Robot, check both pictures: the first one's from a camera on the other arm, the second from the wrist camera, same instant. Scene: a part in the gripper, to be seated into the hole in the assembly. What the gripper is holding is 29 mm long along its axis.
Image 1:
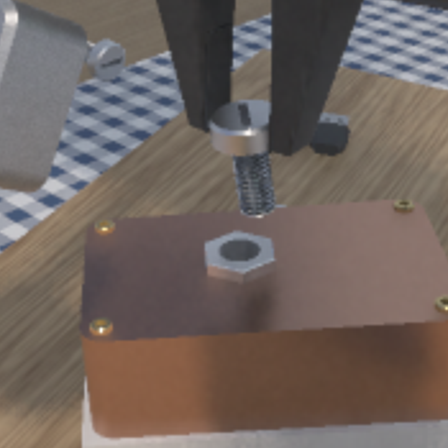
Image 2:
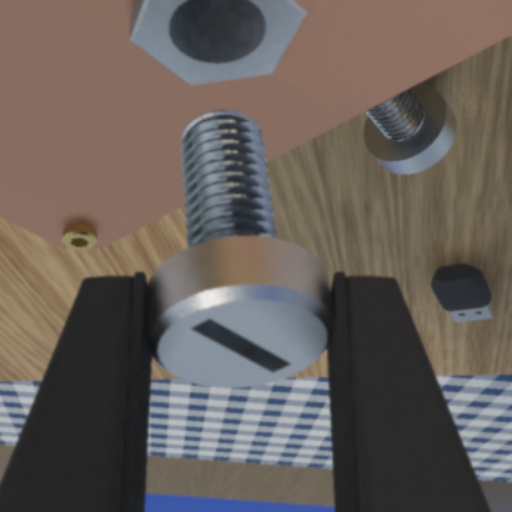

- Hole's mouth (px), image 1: (239,250)
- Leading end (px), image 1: (258,208)
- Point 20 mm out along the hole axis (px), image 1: (236,184)
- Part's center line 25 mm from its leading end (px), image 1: (246,127)
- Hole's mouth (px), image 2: (217,29)
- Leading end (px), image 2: (221,137)
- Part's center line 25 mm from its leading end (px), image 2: (239,313)
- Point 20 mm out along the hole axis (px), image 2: (222,168)
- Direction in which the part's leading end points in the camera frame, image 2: [-0.09, -0.79, 0.60]
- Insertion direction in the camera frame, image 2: [-0.04, -0.84, 0.53]
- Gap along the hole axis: 8.2 mm
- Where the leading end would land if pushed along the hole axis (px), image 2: (219,85)
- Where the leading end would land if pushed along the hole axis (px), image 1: (259,234)
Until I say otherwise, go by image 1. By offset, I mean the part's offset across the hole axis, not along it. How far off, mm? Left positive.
-5.5 mm
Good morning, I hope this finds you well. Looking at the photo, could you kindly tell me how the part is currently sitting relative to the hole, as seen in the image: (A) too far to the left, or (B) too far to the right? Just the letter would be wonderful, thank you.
B
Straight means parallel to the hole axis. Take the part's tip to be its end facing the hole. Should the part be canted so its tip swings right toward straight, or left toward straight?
Left
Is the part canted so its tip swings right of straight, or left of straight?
Right
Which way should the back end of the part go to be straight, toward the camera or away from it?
Away from the camera, by 2°.
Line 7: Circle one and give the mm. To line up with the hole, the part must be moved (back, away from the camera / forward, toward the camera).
Forward, toward the camera, 7.8 mm
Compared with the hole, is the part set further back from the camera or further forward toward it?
Further back
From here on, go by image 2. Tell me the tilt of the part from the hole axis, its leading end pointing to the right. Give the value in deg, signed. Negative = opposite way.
-3
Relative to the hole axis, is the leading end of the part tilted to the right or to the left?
Left
